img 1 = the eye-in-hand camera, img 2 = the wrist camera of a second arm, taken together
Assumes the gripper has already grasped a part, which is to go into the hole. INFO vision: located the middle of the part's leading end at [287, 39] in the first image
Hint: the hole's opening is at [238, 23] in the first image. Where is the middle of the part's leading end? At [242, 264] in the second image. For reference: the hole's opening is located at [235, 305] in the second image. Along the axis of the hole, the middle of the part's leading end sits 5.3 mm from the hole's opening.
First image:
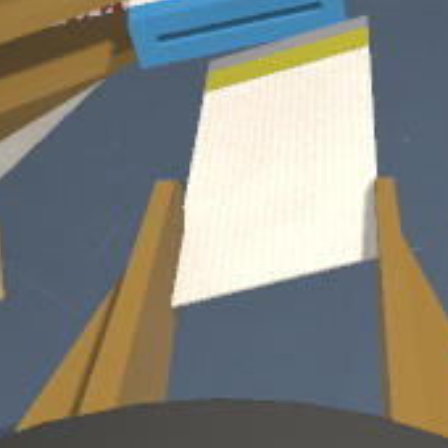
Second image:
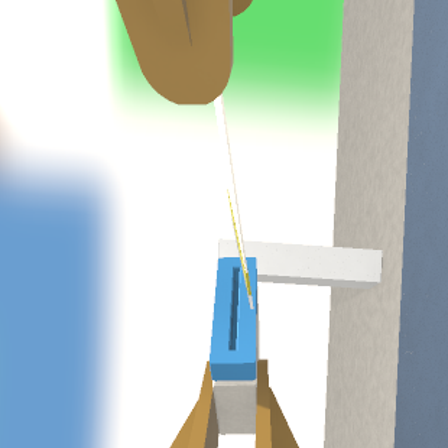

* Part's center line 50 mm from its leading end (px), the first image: [274, 232]
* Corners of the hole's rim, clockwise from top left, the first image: [156, 37], [319, 2], [321, 9], [158, 44]
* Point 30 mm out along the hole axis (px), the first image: [254, 126]
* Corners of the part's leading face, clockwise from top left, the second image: [233, 226], [235, 225], [253, 307], [250, 307]
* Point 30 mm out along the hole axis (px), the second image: [224, 172]
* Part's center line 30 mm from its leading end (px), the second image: [223, 135]
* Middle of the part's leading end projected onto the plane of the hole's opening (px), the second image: [243, 284]
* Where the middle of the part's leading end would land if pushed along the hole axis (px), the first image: [284, 23]

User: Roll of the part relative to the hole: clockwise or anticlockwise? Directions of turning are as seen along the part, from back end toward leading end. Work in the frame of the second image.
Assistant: Anticlockwise

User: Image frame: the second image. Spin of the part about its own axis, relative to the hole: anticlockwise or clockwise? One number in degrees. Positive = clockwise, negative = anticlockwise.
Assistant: -9.0

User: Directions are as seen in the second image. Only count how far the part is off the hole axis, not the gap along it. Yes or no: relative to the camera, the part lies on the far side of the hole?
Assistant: Yes

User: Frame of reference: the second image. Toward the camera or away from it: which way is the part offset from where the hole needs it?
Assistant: Away

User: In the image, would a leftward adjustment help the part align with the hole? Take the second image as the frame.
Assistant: Yes

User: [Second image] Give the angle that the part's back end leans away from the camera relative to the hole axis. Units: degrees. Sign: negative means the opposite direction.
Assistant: -7.5

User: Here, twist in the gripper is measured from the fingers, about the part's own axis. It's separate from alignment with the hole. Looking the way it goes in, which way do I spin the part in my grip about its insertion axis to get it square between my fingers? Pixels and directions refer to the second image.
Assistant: Clockwise

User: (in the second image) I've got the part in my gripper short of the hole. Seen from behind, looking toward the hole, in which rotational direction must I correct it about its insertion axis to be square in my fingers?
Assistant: Clockwise

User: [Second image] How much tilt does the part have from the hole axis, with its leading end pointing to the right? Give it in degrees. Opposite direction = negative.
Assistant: 3.7

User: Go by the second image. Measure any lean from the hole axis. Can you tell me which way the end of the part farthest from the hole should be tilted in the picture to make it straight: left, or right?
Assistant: Right
